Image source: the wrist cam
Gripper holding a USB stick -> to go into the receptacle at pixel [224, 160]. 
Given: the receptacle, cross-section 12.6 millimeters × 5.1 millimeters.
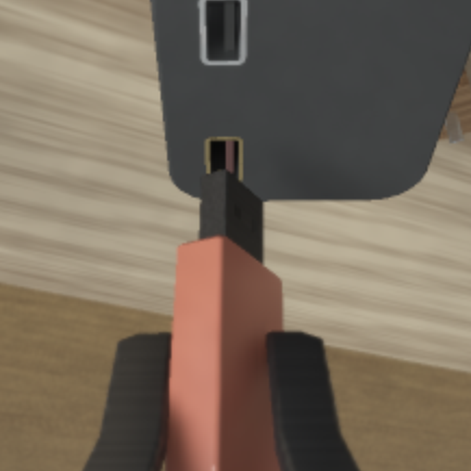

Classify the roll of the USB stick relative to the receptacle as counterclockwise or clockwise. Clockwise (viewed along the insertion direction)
counterclockwise
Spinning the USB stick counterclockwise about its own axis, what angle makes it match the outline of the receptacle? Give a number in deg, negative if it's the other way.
-29
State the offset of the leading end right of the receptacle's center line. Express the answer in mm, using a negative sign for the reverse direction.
1.4
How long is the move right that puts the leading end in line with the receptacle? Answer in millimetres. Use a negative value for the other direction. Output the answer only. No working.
-1.4
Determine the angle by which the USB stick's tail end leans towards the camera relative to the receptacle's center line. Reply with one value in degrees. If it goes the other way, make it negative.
-5
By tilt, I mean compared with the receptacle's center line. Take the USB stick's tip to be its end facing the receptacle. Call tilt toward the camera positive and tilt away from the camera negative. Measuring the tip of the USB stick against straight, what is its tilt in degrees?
+5°
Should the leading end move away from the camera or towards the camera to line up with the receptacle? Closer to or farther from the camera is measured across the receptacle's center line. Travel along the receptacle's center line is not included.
away
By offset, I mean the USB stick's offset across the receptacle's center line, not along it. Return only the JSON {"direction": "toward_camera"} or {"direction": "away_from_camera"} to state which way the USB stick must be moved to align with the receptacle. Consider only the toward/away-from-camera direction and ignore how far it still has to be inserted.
{"direction": "away_from_camera"}
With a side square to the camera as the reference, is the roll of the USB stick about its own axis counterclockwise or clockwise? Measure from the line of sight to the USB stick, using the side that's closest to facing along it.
counterclockwise
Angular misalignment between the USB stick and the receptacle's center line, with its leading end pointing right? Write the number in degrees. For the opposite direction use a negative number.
2
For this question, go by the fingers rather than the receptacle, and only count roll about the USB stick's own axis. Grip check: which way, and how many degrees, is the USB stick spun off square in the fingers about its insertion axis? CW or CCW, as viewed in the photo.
CCW 29°
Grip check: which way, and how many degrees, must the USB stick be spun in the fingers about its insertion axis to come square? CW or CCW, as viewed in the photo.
CW 29°
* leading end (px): (233, 188)
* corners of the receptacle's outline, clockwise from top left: (209, 139), (239, 139), (238, 180), (210, 180)
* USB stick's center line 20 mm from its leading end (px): (231, 316)
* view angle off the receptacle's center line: 55 deg
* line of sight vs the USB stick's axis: 62 deg
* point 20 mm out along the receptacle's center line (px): (225, 262)
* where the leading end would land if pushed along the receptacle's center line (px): (231, 118)
